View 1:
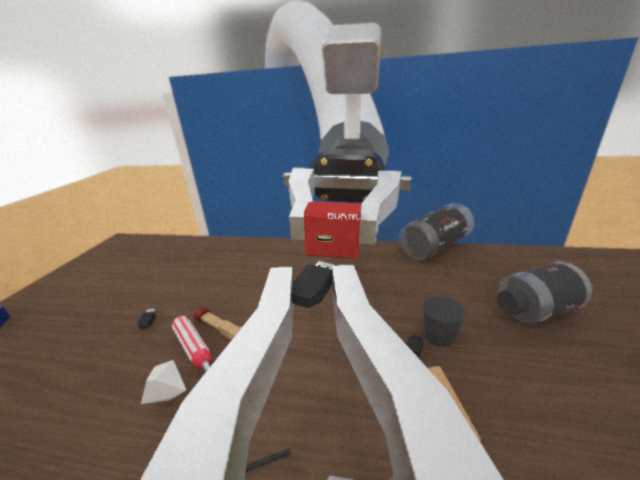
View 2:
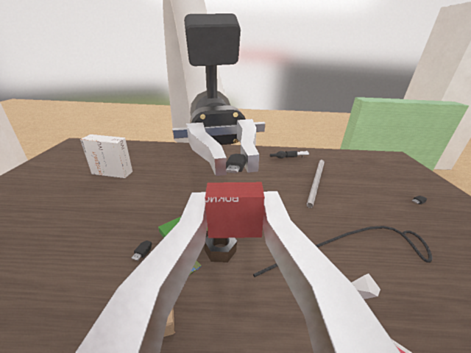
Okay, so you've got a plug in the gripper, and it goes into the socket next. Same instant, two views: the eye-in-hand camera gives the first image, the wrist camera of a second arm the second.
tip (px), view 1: (326, 265)
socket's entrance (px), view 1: (324, 238)
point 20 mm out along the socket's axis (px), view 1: (318, 258)
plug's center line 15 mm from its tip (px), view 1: (312, 284)
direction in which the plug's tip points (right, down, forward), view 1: [0.39, -0.46, 0.80]
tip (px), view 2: (231, 171)
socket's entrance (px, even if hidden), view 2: (240, 201)
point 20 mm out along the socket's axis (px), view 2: (239, 183)
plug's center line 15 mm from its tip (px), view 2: (236, 162)
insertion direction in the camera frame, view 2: [0.00, 0.50, -0.87]
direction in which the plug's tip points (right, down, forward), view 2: [-0.23, 0.48, -0.84]
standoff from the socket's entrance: 30.8 mm
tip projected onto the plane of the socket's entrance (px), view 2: (231, 196)
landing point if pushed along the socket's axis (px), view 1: (334, 232)

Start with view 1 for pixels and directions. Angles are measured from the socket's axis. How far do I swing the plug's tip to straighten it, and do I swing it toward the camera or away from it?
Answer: 4°, away from the camera

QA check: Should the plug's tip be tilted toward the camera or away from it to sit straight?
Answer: The tip should be tilted 4° away from the camera.

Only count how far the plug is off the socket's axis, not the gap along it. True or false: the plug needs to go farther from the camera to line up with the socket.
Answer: True

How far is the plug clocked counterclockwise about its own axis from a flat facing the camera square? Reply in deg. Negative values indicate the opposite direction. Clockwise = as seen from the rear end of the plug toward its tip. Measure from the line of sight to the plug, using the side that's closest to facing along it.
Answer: 29

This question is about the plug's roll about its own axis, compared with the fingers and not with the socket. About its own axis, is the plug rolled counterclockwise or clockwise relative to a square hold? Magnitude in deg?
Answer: 0 degrees

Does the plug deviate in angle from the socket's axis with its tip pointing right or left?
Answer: right

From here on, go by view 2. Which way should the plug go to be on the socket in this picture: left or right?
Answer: right

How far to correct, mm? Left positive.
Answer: -5.3 mm
